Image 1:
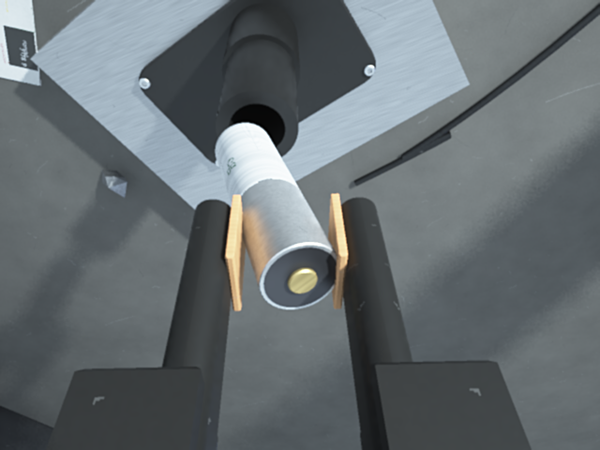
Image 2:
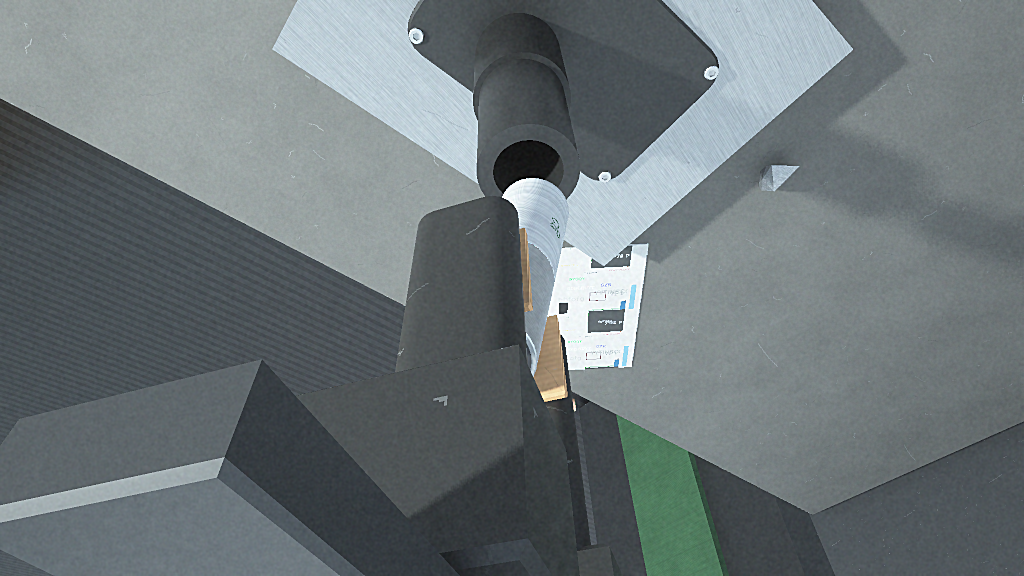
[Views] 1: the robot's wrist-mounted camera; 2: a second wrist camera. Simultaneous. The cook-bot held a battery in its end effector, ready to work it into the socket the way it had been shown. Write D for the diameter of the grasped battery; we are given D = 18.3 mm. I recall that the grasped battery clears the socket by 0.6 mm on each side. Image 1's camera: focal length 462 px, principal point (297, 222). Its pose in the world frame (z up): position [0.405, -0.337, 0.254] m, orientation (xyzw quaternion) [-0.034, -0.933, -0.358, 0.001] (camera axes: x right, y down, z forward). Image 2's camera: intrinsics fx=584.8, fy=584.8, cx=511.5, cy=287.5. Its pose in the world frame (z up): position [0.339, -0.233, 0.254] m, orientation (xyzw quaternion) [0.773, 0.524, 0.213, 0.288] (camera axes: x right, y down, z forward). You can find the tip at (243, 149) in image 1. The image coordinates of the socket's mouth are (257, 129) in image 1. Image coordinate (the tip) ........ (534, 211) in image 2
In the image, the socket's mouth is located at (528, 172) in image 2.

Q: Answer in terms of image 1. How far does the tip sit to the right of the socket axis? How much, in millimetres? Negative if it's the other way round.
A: -4.0
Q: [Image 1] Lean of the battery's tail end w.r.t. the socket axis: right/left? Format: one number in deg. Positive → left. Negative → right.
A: -14
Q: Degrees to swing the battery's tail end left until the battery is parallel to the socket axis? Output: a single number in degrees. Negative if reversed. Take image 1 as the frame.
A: 14
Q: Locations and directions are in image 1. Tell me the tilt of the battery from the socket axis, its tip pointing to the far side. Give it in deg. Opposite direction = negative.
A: 9
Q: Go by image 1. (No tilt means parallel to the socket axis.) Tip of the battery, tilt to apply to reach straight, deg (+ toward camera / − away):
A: 9°
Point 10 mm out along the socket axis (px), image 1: (256, 145)
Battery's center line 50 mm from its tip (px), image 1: (283, 238)
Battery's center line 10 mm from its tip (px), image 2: (528, 226)
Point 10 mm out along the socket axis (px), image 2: (530, 192)
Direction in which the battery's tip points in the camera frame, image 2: [0.16, -0.49, 0.86]
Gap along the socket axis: 13.0 mm
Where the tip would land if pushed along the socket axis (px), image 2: (531, 184)
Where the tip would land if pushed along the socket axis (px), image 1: (245, 128)
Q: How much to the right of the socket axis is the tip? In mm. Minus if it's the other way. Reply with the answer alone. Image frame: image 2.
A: 0.5
